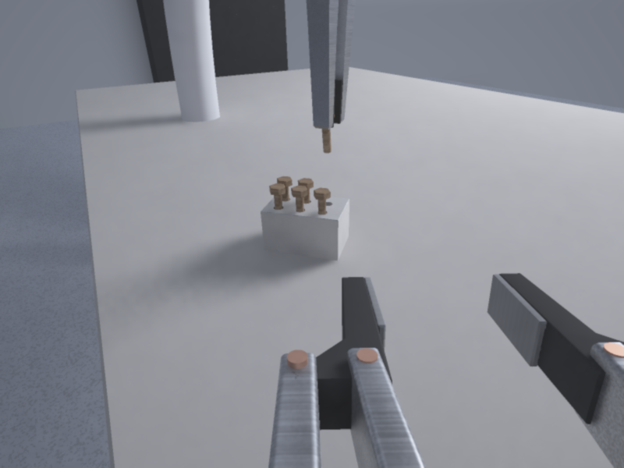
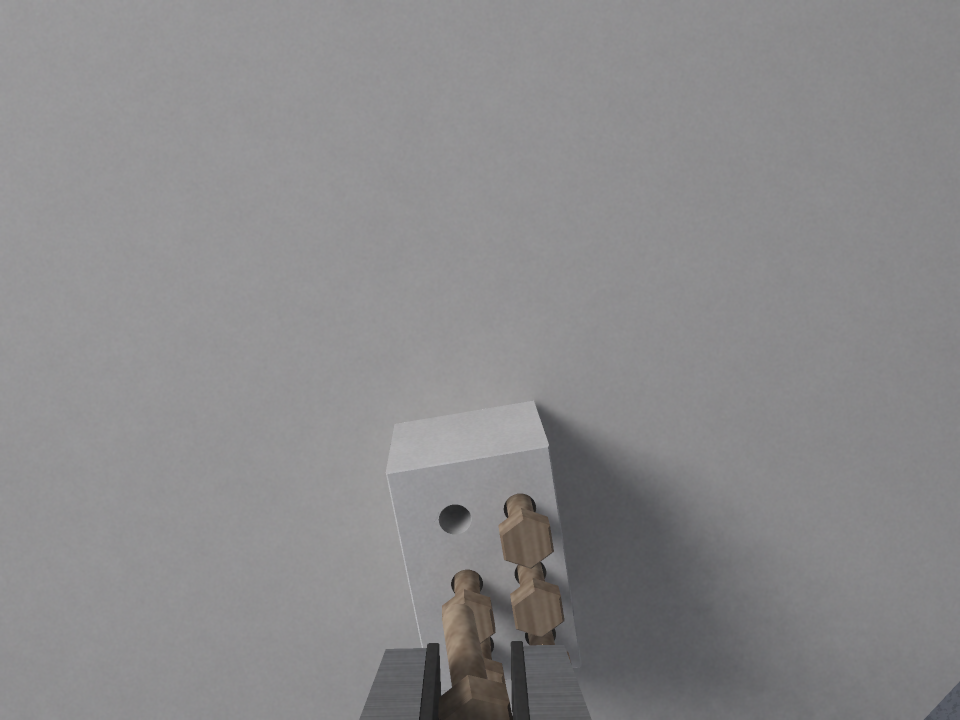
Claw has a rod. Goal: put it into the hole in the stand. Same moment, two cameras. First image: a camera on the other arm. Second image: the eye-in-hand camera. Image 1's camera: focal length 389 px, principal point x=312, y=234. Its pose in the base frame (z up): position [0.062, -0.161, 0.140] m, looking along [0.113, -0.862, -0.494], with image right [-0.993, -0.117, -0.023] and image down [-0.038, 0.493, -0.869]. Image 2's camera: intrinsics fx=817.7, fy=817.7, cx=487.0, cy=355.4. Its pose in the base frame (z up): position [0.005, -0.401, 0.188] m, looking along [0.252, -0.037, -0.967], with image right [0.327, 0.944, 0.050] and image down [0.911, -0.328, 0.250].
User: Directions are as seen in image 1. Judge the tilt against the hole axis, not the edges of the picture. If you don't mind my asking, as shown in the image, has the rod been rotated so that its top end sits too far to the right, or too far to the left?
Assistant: Its top end sits 3° too far to the left.
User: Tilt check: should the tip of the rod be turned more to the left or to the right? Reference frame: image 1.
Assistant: left
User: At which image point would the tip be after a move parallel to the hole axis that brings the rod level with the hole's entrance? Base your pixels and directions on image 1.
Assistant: x=327, y=204
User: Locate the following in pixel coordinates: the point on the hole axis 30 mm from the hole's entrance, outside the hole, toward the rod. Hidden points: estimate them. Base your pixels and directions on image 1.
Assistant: x=327, y=165
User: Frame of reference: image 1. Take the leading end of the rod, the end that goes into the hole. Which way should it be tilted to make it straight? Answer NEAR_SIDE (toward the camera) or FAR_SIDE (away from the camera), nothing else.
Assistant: NEAR_SIDE
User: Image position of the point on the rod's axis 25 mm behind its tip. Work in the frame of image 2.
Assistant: x=474, y=710
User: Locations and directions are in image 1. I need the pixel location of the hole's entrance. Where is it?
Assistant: x=327, y=203
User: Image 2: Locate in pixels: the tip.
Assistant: x=457, y=616
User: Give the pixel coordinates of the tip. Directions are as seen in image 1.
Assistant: x=327, y=151
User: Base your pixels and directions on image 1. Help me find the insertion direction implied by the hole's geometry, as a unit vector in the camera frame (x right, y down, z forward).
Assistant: [0.02, 0.87, 0.49]
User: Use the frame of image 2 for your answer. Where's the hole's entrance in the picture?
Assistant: x=455, y=519
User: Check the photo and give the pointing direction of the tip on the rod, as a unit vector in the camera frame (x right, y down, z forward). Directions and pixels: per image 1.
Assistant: [0.09, 0.83, 0.55]
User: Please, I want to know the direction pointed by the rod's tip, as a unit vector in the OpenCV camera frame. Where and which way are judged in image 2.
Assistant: [-0.14, -0.27, 0.95]
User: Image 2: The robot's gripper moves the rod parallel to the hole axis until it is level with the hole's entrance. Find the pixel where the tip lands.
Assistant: x=455, y=518
